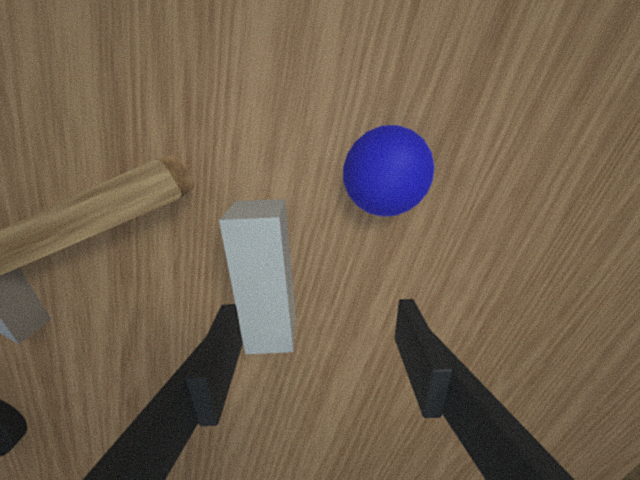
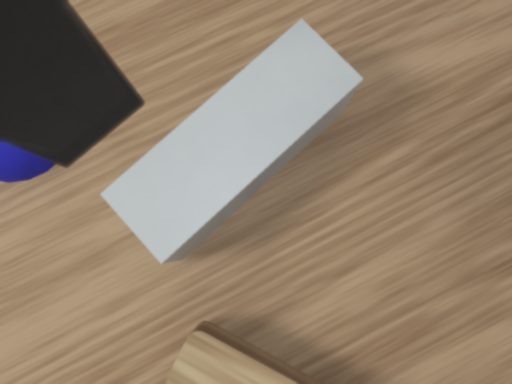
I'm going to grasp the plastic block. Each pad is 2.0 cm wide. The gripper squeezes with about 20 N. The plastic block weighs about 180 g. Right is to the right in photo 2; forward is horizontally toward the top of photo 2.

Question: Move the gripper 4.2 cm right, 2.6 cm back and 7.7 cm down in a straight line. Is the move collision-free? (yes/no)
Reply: yes
